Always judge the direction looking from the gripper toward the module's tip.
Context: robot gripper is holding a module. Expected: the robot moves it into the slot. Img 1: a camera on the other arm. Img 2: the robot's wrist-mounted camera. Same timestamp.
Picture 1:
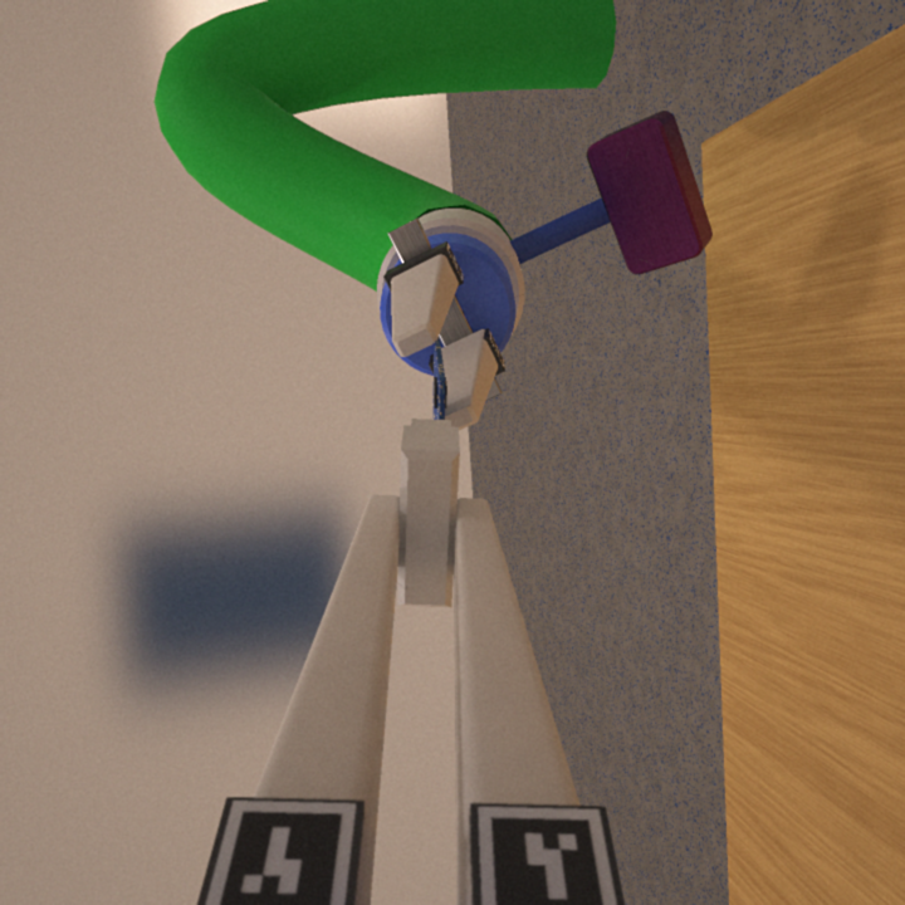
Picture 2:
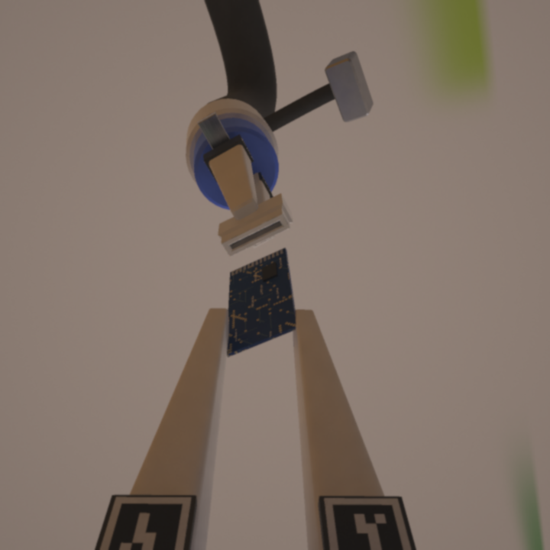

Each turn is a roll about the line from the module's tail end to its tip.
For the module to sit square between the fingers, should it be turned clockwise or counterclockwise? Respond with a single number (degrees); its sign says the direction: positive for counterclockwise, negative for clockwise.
-28

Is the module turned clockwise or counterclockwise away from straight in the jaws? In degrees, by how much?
Counterclockwise, 28 degrees
